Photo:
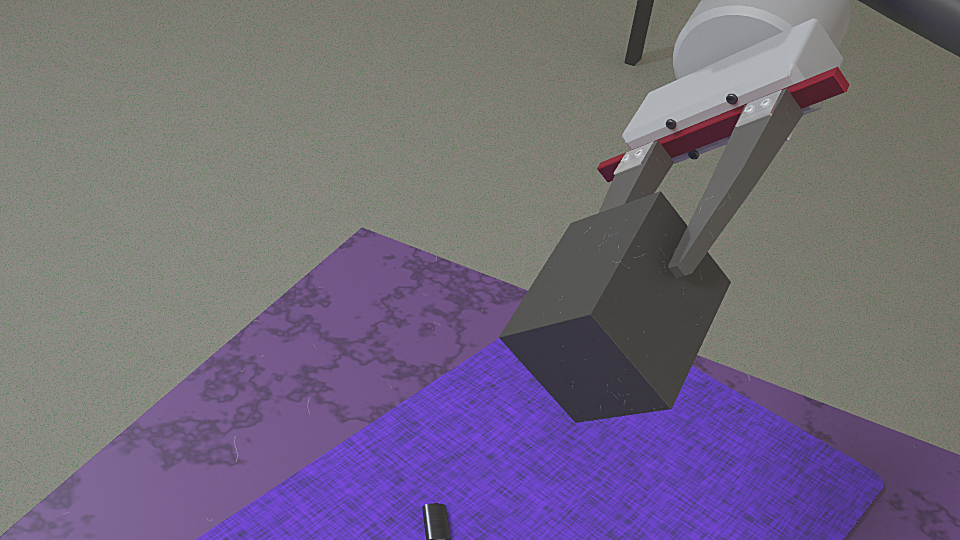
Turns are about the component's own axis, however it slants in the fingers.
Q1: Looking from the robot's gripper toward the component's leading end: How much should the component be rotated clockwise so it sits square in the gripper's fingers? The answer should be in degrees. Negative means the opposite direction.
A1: 0
